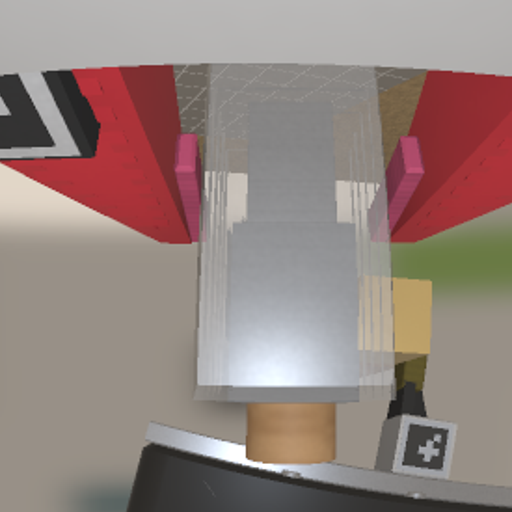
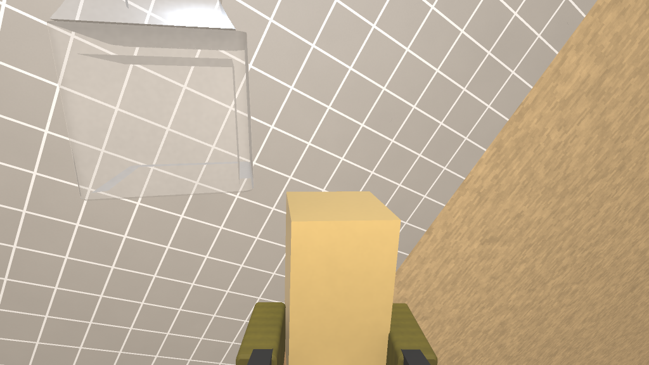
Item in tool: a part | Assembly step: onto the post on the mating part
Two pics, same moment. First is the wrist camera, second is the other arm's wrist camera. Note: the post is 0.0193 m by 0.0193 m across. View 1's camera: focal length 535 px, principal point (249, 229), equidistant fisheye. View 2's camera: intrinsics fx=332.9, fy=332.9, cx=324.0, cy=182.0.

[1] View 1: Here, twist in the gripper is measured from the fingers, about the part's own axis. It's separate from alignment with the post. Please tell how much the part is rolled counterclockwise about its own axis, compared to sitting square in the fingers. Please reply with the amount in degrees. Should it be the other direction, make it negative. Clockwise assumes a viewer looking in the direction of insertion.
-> -1

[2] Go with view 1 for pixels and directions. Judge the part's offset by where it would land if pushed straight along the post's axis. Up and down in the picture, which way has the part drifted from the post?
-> Up

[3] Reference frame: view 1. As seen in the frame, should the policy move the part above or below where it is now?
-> Below

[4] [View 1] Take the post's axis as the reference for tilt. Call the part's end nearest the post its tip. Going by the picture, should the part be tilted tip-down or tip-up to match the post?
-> tip-down

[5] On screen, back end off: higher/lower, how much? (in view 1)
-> Lower, 2°

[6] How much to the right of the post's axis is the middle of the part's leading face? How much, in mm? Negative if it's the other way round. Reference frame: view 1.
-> -29

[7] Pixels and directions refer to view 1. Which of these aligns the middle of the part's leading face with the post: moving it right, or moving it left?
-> Right

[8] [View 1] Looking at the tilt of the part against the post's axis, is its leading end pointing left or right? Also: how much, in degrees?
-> Right, 2 degrees

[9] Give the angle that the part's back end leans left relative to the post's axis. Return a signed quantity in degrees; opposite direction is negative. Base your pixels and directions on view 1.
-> 2

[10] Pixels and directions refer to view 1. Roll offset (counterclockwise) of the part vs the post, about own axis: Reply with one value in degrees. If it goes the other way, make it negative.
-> 5

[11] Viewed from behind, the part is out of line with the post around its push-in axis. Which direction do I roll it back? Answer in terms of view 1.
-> Clockwise
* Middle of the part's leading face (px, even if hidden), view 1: (285, 301)
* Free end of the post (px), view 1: (395, 314)
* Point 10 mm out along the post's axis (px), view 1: (406, 307)
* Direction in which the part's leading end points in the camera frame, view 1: [0.05, 0.29, 0.96]
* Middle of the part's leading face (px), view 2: (183, 176)
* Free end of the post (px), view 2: (336, 204)
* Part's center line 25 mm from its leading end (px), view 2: (168, 27)
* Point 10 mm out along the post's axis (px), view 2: (339, 154)
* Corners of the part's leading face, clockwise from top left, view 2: (75, 202), (130, 165), (250, 160), (254, 192)
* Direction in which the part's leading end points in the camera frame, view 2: [-0.01, 0.96, 0.27]
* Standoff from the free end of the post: 5 mm
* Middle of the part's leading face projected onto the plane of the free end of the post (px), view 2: (185, 205)
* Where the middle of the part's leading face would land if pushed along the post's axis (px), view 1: (284, 305)
